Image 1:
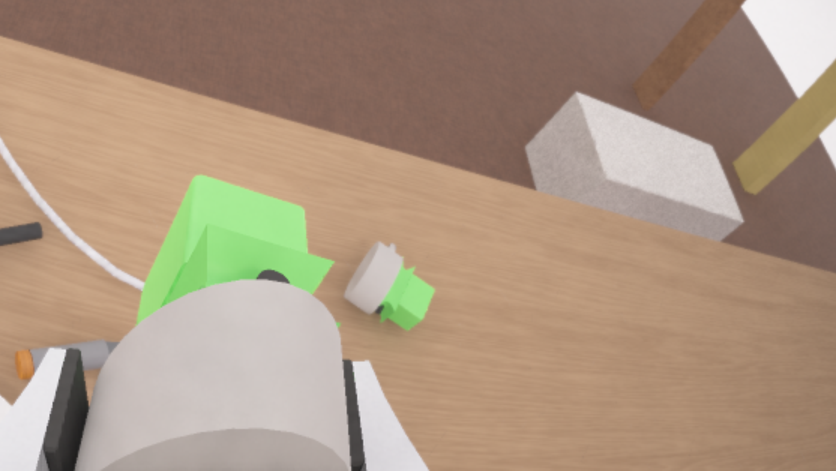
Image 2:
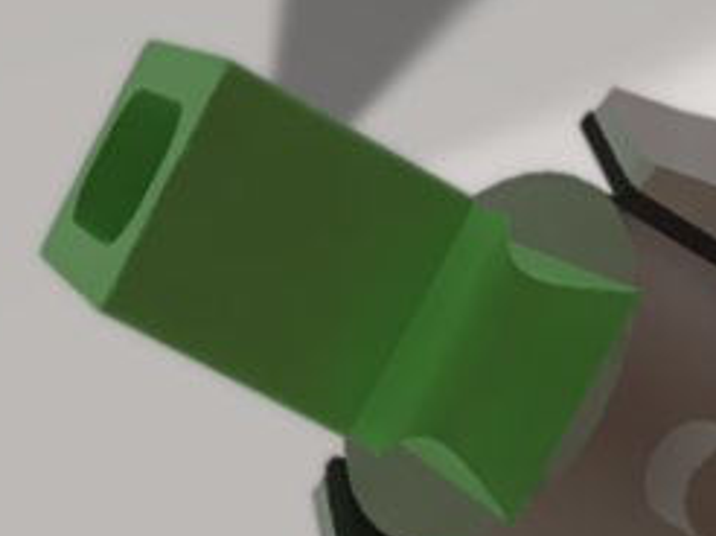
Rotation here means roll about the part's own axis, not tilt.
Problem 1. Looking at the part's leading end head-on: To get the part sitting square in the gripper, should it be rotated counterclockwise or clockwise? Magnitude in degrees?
clockwise, 19°

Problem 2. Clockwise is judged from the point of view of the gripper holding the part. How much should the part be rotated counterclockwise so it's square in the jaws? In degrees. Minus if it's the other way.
19
